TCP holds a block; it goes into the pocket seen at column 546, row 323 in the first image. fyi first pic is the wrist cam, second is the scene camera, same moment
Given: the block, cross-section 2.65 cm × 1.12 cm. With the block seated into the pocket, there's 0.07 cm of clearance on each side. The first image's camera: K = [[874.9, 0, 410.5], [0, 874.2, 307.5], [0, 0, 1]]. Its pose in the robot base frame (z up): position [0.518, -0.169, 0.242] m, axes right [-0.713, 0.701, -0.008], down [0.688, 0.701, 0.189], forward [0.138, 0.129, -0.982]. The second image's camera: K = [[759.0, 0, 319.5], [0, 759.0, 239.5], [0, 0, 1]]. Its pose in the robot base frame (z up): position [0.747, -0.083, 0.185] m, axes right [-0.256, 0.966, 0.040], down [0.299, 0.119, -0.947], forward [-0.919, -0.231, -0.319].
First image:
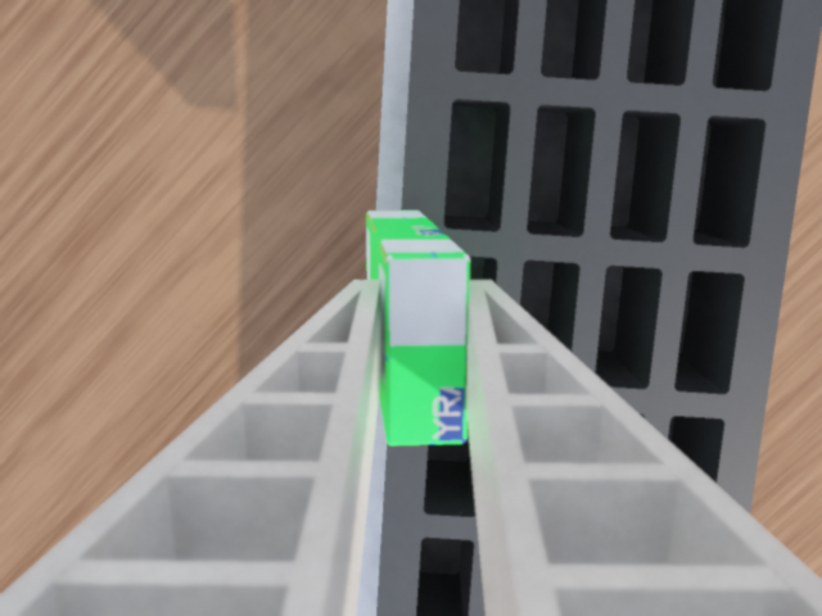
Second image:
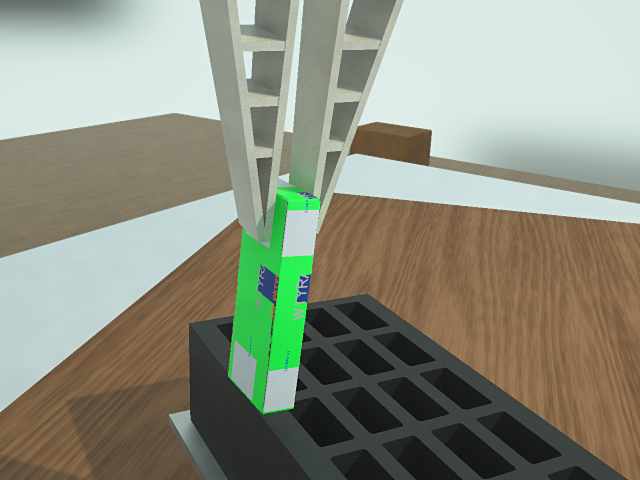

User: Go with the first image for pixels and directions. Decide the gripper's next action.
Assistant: Swing the block's rear end 5.5° left, pivoting on its tip. Turn it 3.5° clockwise, as seen from its rear end. Move the block 34 mm right and 12 mm toward the bottom of the picture. Then slide it straight in.
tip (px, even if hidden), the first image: (393, 273)
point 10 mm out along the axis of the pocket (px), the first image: (553, 332)
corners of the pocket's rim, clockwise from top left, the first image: (523, 259), (580, 263), (568, 384), (513, 381)
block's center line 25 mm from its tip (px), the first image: (402, 294)
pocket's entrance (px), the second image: (366, 408)
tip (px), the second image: (259, 392)
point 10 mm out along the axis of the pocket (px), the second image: (368, 382)
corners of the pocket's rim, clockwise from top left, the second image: (330, 393), (361, 386), (404, 425), (371, 434)
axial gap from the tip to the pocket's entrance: 8 mm
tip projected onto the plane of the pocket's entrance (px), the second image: (259, 415)
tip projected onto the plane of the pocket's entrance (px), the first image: (394, 267)
